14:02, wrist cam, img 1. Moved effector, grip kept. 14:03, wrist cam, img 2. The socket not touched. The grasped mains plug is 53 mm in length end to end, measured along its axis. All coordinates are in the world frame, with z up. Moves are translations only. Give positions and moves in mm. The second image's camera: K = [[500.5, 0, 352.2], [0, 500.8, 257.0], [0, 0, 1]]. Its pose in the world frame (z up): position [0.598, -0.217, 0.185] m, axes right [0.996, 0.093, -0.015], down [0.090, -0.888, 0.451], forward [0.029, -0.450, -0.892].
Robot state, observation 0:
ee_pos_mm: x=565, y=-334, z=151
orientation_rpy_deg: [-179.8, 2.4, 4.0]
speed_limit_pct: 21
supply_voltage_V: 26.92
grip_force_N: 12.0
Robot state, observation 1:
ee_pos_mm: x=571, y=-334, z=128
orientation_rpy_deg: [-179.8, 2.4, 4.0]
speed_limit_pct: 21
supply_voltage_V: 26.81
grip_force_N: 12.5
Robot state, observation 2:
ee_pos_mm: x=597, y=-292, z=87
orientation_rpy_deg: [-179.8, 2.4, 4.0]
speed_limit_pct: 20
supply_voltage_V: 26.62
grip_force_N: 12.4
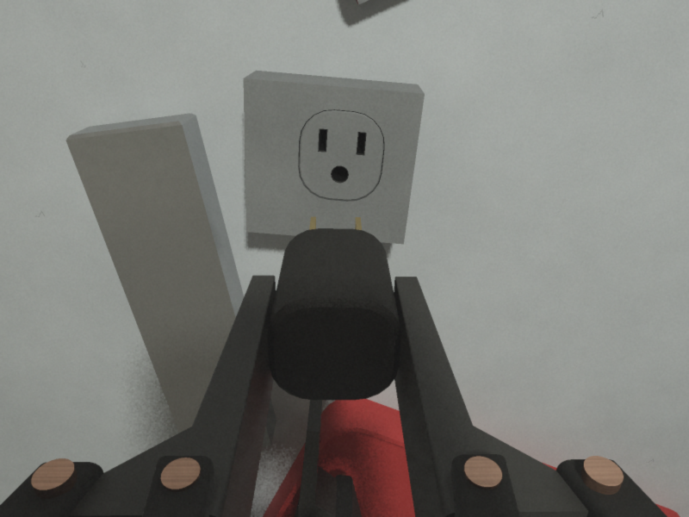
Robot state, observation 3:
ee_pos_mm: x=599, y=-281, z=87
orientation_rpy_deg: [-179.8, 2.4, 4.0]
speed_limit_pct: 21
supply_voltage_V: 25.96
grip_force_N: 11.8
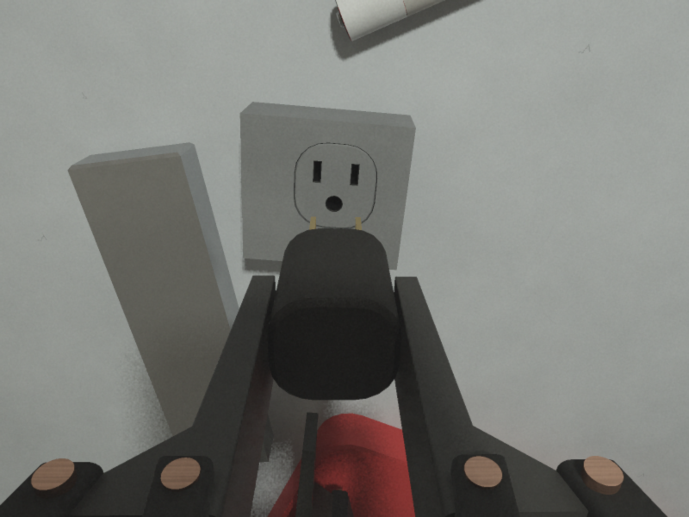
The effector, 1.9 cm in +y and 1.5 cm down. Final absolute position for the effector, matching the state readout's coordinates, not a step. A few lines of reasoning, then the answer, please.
Now at x=599, y=-281, z=87
Move by x=0, y=19, z=-15
x: 599 + 0 = 599
y: -281 + 19 = -262
z: 87 - 15 = 72
=> x=599, y=-262, z=72
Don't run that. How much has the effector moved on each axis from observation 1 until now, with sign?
x=28, y=53, z=-41
